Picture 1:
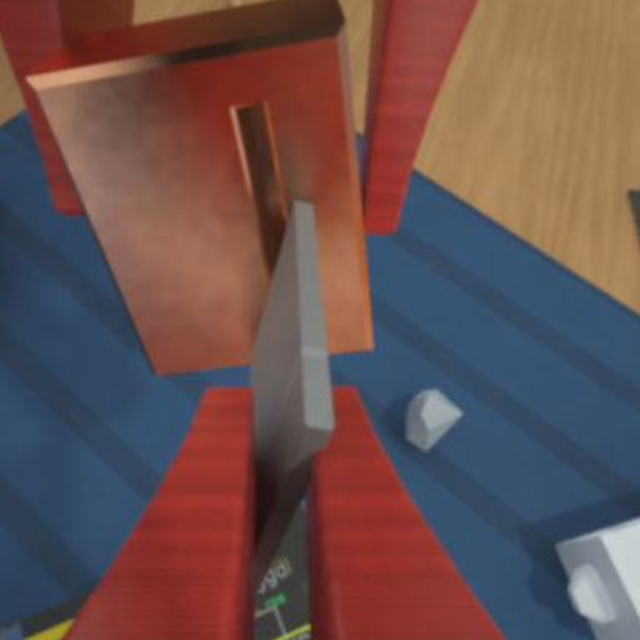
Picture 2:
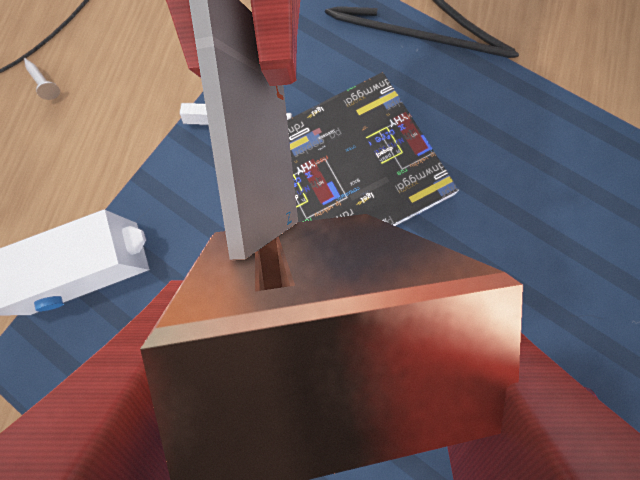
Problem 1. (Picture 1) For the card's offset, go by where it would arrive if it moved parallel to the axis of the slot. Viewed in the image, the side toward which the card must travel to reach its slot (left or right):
Left

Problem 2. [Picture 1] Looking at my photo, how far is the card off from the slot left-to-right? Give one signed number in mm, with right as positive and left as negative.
+1 mm

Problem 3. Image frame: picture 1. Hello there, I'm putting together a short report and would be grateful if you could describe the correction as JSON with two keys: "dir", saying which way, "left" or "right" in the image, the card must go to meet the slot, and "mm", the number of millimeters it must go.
{"dir": "left", "mm": 1}

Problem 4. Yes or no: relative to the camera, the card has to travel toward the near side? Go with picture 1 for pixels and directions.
Yes

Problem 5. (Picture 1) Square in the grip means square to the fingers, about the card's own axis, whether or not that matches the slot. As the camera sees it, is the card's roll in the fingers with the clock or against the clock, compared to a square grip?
with the clock

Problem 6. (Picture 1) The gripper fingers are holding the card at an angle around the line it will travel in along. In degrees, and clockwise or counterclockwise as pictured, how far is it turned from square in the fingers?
14 degrees, clockwise

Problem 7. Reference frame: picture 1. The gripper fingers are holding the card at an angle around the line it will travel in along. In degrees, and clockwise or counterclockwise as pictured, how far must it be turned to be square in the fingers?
14 degrees, counterclockwise

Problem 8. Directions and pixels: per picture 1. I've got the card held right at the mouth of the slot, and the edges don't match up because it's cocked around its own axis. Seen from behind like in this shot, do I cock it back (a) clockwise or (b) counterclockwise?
b

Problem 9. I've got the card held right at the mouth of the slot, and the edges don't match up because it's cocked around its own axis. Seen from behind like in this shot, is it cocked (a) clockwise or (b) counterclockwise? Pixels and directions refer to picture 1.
a

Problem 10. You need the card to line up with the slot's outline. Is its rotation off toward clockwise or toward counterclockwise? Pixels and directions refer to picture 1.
It's off toward clockwise.
